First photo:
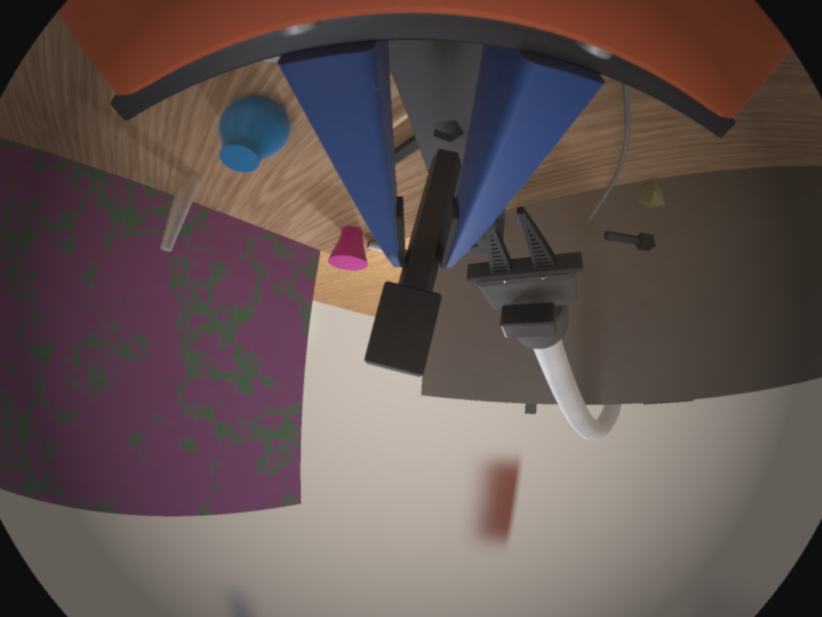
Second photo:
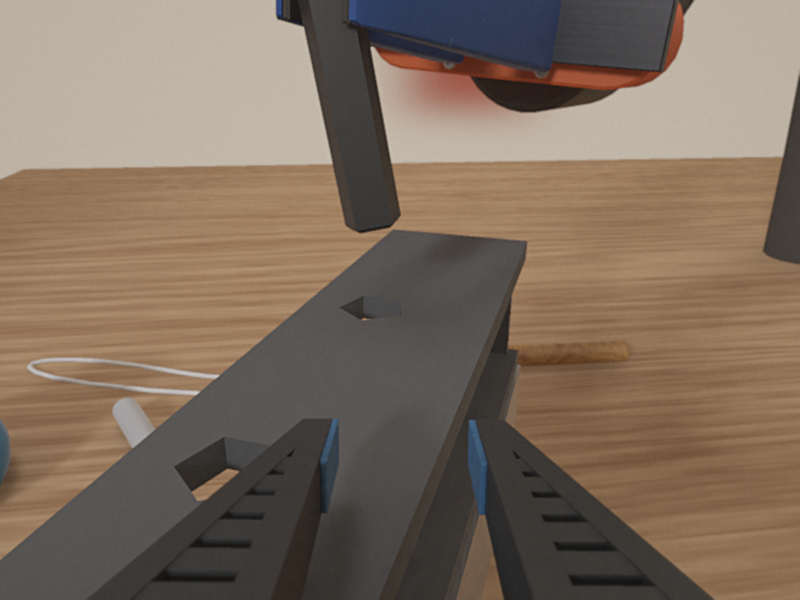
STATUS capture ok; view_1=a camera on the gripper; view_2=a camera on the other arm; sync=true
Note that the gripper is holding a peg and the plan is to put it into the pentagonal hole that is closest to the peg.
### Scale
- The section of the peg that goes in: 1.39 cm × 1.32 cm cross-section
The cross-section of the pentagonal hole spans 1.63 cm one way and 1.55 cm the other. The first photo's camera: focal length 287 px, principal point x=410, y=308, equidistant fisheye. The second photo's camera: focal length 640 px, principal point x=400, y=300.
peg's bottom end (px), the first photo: x=447, y=157
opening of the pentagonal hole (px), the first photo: x=448, y=131
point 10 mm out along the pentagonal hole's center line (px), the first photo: x=448, y=144
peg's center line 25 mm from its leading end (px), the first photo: x=437, y=200
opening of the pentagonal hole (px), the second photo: x=373, y=307
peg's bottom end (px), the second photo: x=374, y=226
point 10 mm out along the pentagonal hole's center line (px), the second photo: x=372, y=269
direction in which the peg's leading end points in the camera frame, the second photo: [0.18, 0.93, 0.32]
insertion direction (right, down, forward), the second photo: [-0.01, 0.93, 0.37]
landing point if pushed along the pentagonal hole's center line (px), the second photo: x=375, y=305
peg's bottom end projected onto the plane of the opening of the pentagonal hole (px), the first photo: x=447, y=128

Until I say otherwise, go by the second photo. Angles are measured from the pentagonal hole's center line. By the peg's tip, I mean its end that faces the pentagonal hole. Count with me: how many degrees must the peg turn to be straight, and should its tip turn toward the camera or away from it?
3 degrees, away from the camera.

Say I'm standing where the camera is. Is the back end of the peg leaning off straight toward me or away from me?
Away

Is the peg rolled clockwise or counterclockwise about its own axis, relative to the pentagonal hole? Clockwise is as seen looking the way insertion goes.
clockwise

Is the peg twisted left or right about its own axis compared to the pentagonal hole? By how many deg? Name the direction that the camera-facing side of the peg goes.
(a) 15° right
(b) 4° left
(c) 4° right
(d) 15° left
d

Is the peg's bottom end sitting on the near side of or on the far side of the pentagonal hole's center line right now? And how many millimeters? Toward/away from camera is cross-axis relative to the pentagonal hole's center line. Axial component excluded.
1.5 mm to the far side
